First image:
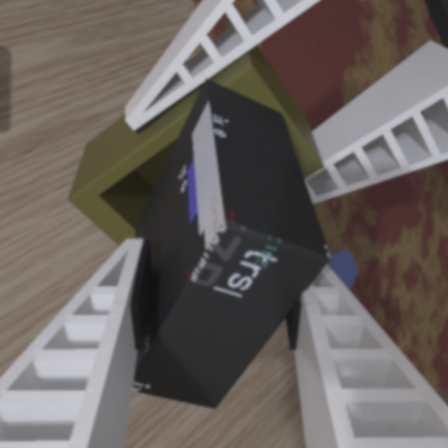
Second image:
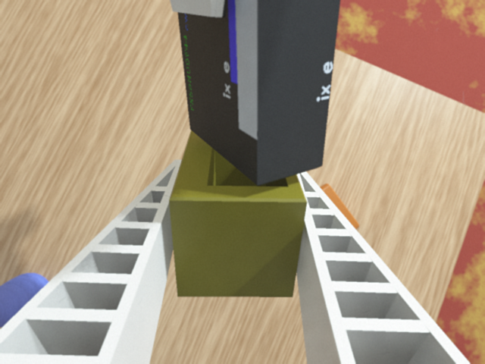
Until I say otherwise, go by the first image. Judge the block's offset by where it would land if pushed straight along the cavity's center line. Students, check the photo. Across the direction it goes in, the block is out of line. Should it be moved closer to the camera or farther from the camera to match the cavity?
Farther

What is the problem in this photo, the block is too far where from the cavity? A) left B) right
B

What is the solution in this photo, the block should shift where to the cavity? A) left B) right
A

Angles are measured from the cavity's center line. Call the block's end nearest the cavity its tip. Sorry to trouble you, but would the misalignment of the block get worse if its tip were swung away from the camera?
No

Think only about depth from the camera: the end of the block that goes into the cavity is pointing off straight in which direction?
Toward the camera

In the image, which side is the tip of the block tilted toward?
Left

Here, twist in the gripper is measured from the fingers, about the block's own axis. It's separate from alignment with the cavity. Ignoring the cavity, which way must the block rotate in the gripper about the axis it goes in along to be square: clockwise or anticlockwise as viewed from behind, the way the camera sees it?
anticlockwise

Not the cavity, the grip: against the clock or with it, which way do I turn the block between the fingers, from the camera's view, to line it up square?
against

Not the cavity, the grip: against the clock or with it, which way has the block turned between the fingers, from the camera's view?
with

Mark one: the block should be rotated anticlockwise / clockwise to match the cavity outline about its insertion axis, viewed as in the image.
clockwise
